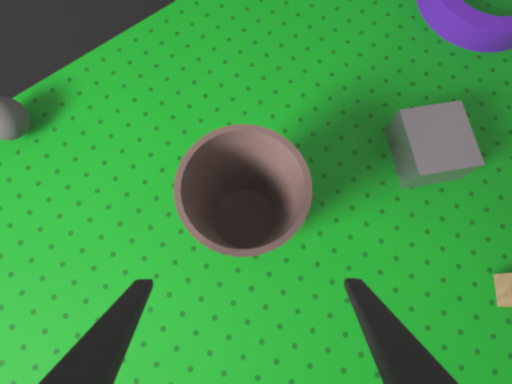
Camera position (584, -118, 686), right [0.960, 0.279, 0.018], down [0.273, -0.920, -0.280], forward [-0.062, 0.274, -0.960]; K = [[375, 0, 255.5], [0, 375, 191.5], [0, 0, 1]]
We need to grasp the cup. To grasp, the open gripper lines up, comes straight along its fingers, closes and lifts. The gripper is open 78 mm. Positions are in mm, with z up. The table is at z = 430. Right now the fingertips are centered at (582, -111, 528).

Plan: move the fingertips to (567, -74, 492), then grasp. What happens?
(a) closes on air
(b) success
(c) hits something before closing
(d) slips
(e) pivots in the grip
b
